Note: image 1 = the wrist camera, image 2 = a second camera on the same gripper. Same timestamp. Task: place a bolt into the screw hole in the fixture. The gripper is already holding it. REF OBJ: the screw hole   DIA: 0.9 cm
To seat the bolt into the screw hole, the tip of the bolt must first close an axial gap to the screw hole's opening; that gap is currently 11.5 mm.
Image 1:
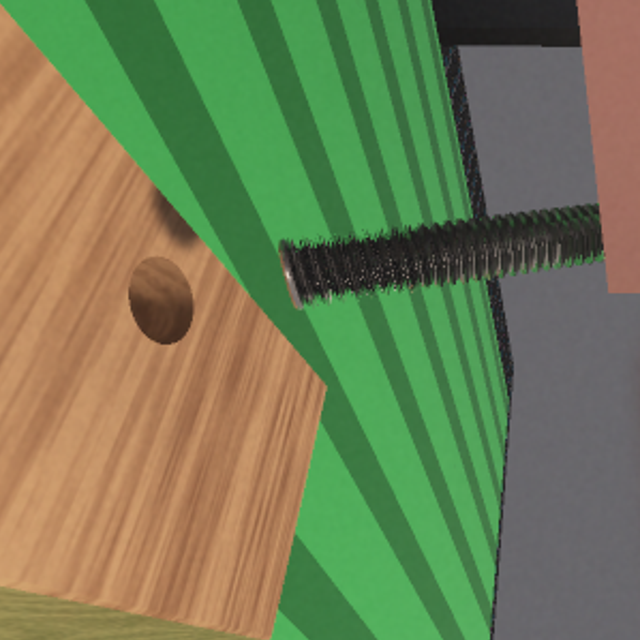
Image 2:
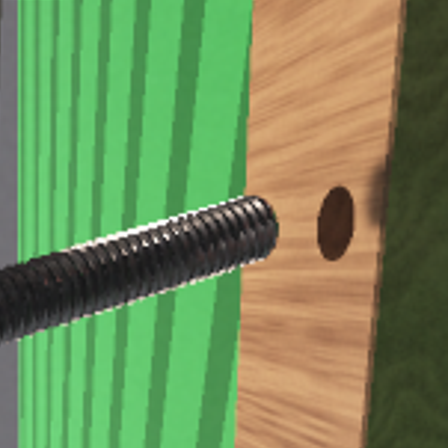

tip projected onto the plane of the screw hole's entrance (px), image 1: (171,279)
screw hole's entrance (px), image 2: (335,224)
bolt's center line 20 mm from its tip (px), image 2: (120,269)
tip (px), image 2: (256,227)

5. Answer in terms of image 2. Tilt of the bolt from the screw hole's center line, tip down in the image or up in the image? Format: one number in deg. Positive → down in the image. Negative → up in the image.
-11

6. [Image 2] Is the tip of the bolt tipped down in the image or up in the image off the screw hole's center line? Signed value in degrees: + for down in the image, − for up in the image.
-11
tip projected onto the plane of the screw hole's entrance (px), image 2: (346,222)
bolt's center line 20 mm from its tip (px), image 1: (475,249)
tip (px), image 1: (287,275)
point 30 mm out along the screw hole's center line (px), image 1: (464,288)
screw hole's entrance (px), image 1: (163,300)

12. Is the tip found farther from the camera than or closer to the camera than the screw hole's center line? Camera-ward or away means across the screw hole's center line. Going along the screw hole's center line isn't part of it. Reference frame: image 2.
closer

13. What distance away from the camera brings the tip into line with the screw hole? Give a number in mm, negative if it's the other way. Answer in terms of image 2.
2.7

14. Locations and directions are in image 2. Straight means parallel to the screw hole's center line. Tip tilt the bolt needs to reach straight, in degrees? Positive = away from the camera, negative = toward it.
-19°

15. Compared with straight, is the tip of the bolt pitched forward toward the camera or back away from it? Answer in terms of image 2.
The tip is pitched back away from the camera.

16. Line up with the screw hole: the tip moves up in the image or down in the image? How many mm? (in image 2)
0.2 mm down

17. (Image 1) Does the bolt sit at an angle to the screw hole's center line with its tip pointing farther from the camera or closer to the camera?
closer

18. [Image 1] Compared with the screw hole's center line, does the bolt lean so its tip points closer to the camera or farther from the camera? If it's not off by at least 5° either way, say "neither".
closer
